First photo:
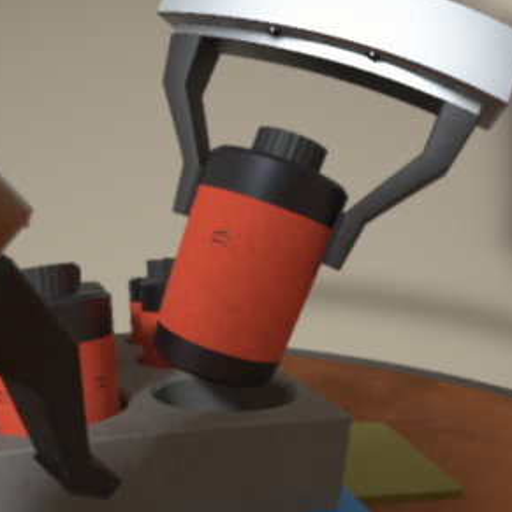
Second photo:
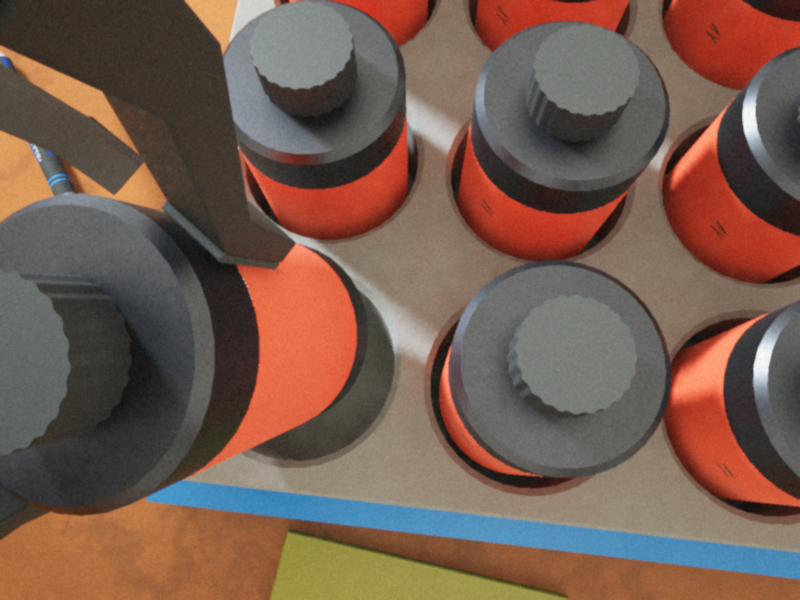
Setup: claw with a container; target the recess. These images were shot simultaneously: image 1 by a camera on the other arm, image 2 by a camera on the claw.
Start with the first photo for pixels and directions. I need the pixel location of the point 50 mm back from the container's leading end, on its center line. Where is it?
[253, 244]
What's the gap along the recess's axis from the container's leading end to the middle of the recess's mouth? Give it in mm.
12.9 mm
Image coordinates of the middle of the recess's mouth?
[224, 388]
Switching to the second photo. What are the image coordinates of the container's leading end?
[285, 332]
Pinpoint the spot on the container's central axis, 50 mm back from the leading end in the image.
[182, 342]
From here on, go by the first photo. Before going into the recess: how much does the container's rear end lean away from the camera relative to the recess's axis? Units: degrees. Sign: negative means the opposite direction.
-7
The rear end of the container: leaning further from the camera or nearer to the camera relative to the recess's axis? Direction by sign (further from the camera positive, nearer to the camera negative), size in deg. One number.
-7
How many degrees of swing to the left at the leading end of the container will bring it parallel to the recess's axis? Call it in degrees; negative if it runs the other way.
-18
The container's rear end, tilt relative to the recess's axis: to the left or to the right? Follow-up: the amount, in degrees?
Right, 18°
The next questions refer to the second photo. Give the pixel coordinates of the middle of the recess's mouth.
[298, 361]
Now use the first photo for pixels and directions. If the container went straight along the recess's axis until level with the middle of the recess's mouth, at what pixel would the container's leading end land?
[211, 391]
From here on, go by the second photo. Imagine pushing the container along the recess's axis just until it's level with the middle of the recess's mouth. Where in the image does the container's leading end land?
[293, 341]
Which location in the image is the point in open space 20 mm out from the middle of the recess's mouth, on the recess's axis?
[285, 349]
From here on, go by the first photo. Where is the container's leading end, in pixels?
[211, 360]
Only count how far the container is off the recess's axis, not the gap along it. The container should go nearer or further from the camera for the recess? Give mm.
Further, 4.0 mm.
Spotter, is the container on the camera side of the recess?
Yes
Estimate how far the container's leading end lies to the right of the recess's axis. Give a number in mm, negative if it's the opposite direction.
-5.1
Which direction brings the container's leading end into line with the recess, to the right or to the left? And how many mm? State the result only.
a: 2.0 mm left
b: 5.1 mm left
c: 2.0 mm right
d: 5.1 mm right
d
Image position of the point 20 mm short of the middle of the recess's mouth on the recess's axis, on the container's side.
[224, 342]
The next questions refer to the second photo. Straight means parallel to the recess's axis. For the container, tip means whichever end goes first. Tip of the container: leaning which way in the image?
Right
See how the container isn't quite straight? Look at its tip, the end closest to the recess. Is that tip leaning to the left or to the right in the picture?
Right
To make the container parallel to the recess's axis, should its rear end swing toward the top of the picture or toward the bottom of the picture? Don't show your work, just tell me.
Up
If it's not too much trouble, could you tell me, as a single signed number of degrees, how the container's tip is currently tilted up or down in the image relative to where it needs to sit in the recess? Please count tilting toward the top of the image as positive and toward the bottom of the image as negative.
+14°
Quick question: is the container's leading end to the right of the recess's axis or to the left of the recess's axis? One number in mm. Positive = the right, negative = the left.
-1.8
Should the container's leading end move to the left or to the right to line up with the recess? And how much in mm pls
Right, 1.8 mm
